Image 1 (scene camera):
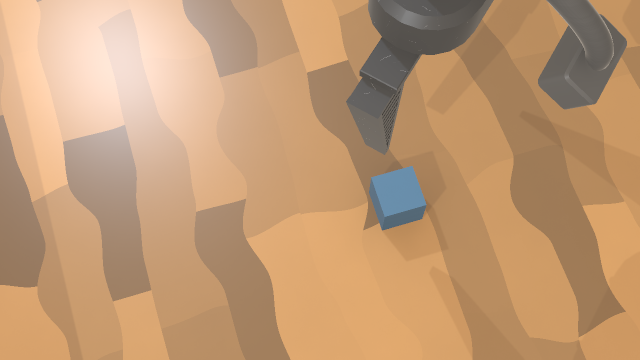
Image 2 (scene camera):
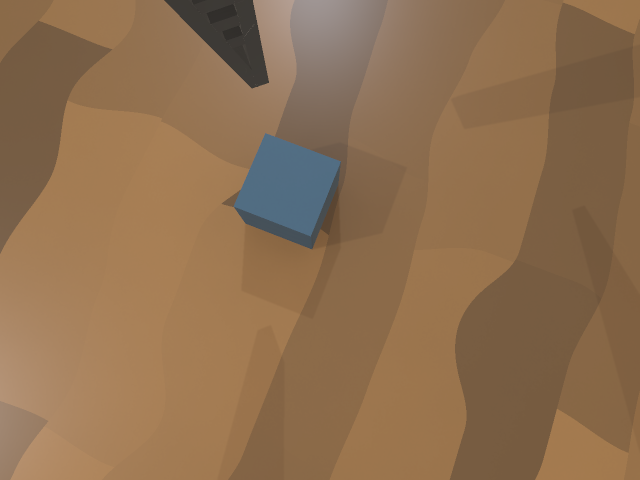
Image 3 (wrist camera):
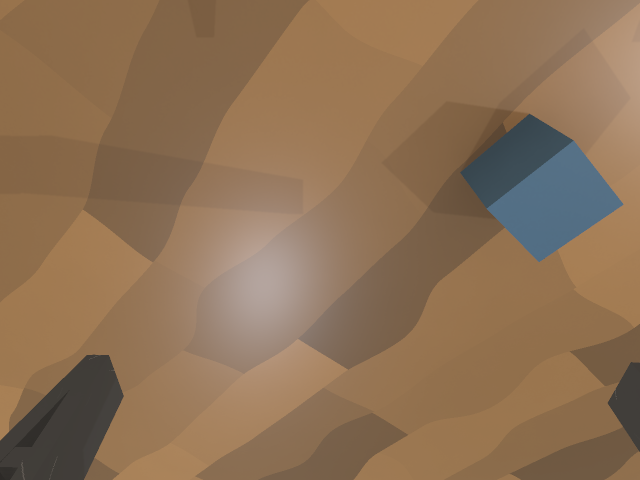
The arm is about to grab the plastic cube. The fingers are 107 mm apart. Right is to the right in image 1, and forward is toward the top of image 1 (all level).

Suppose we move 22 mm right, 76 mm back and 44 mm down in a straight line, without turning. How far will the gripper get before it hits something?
All the way
